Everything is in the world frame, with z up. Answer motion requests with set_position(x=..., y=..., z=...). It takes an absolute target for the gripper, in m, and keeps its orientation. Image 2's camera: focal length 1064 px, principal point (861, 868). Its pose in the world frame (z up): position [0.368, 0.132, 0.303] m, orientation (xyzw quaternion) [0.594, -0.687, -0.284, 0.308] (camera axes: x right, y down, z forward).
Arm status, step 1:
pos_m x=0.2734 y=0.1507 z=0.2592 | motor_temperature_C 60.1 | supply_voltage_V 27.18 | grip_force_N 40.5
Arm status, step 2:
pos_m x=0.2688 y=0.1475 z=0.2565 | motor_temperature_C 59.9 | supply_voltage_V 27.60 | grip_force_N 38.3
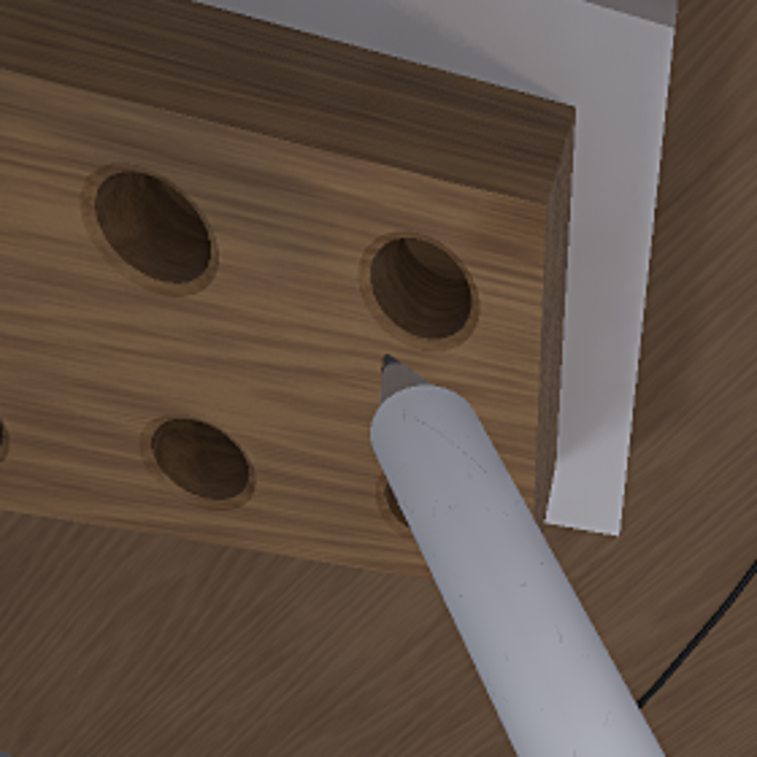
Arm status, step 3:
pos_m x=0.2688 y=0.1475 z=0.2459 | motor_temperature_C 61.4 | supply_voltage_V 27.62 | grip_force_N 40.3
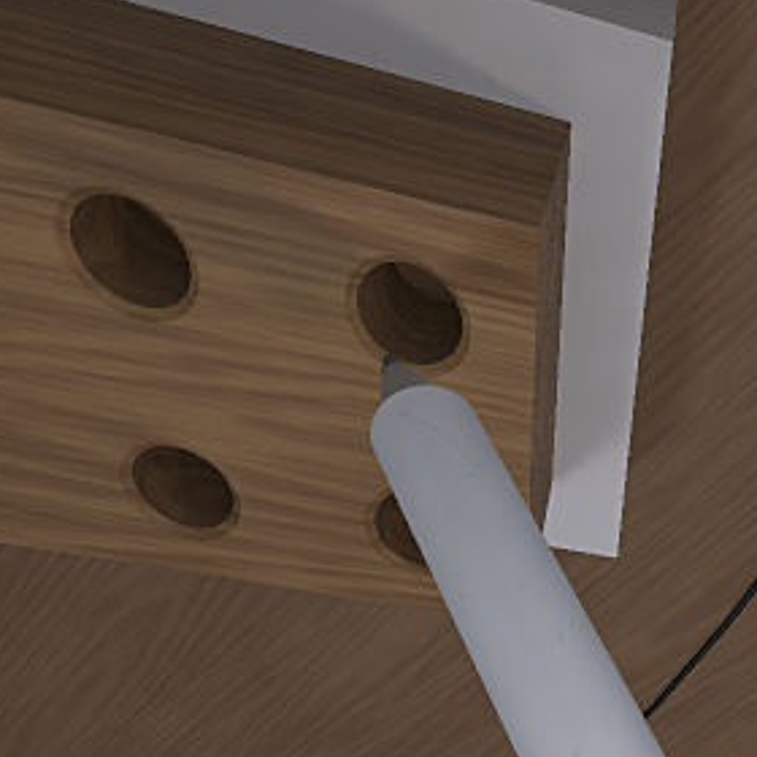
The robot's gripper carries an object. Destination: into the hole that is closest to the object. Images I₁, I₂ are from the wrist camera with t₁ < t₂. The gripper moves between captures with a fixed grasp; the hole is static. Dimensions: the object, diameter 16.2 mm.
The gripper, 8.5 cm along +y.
set_position(x=0.2688, y=0.2325, z=0.2459)
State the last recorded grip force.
40.3 N
